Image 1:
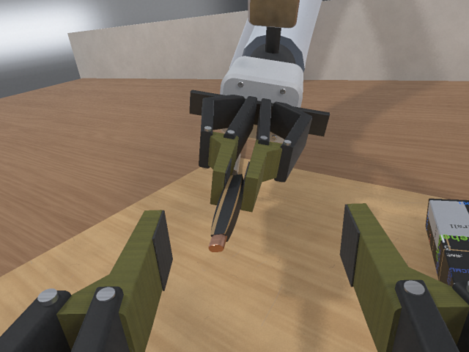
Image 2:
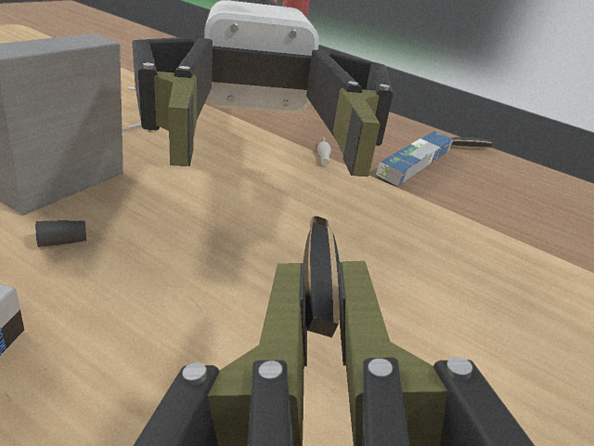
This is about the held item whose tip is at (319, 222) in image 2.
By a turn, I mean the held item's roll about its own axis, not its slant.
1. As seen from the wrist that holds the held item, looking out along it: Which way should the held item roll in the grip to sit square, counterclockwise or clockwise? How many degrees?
Counterclockwise, 22°
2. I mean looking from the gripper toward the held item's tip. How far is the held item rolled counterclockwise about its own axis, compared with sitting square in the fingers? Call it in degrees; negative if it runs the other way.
-22
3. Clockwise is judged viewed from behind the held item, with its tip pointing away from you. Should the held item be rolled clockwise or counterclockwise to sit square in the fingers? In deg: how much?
Counterclockwise, 22°
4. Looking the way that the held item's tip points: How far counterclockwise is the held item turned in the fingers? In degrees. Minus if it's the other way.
-22
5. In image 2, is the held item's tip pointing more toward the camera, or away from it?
Away
